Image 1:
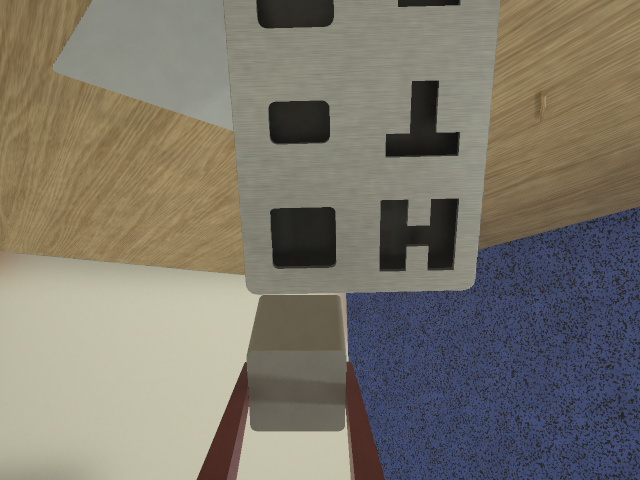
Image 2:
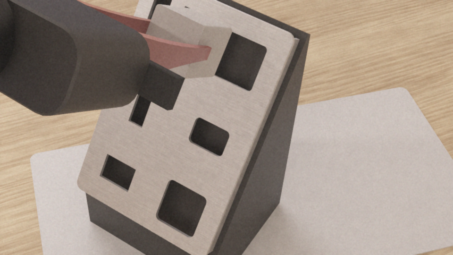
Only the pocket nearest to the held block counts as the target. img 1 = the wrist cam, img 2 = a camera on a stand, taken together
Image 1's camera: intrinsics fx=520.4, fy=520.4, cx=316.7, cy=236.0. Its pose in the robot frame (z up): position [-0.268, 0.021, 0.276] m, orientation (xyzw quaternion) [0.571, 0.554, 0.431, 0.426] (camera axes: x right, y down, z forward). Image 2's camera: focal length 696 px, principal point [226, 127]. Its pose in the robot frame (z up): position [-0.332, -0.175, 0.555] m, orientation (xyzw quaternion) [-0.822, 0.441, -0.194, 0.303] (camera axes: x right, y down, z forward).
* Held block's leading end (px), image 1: [300, 330]
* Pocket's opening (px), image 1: [303, 238]
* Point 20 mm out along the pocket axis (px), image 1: [302, 252]
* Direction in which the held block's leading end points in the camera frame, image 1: [0.00, -0.35, 0.93]
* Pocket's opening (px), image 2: [238, 60]
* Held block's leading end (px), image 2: [200, 42]
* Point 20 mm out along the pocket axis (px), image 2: [228, 61]
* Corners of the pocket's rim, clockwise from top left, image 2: [226, 29], [268, 48], [250, 92], [210, 73]
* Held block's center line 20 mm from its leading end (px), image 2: [187, 42]
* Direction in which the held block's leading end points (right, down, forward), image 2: [0.40, -0.09, 0.91]
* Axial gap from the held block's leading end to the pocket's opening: 75.9 mm
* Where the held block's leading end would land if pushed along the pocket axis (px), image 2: [244, 44]
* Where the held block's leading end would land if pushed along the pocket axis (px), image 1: [304, 260]
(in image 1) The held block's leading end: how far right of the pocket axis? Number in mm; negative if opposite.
1.4
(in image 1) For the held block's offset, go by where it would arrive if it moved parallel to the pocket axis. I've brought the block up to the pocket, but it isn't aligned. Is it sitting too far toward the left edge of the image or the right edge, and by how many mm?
The right edge, 1.4 mm
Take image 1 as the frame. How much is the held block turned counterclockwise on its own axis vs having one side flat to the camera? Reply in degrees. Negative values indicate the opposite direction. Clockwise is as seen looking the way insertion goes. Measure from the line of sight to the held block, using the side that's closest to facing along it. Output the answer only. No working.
3
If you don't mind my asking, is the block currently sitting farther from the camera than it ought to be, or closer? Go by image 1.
farther
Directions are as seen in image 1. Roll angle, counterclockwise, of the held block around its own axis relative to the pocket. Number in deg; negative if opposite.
-1
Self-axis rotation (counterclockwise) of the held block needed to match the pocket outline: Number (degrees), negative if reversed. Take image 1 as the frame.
1
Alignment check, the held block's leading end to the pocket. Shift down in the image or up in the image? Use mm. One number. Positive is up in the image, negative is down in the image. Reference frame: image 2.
-12.5
